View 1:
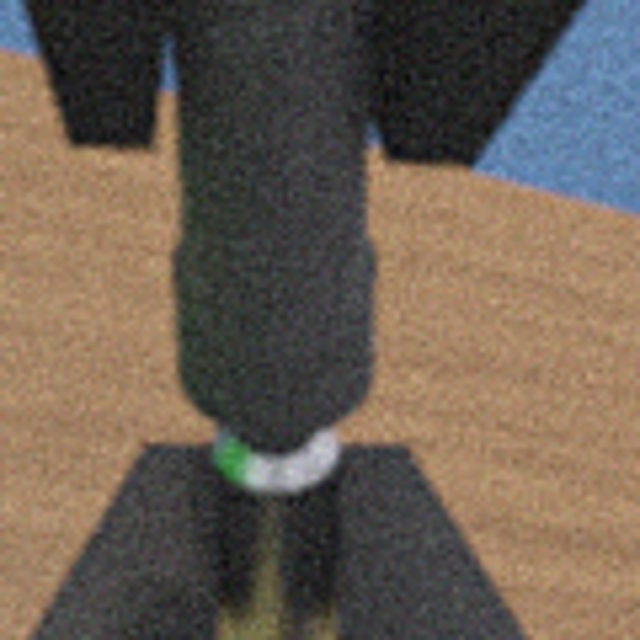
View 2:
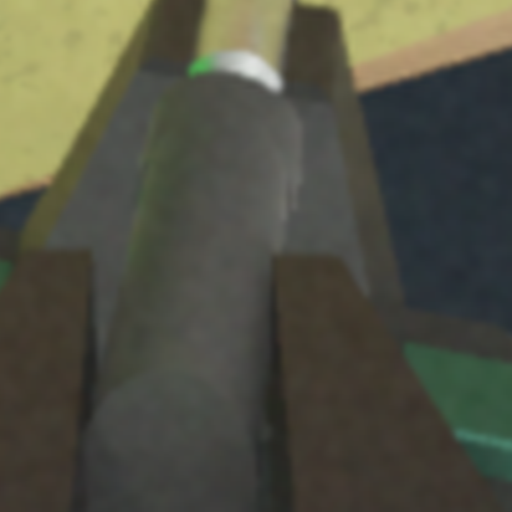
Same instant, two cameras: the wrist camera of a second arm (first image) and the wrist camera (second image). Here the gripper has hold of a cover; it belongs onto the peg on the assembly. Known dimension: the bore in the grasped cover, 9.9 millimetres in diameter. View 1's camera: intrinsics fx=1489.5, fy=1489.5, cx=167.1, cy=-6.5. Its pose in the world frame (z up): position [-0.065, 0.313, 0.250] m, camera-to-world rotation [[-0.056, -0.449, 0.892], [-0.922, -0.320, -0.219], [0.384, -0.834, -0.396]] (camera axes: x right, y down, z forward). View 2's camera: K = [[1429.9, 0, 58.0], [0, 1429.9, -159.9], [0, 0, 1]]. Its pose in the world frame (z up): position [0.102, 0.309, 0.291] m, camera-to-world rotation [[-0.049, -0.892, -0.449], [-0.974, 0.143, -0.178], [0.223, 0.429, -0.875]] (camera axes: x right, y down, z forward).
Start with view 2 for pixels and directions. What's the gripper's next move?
It's lined up and straight, so push it straight on.
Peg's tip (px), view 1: [274, 427]
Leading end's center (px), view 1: [275, 371]
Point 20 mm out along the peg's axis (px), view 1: [271, 200]
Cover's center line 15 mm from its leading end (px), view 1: [272, 198]
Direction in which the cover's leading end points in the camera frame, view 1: [0.04, 0.89, 0.46]
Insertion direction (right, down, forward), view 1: [0.04, 0.89, 0.45]
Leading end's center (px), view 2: [226, 129]
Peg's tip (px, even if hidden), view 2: [231, 98]
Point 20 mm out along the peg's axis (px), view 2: [206, 240]
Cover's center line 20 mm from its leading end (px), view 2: [200, 283]
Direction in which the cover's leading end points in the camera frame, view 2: [0.21, -0.45, 0.87]
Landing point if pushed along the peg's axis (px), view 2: [232, 96]
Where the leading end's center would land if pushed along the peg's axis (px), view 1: [275, 426]
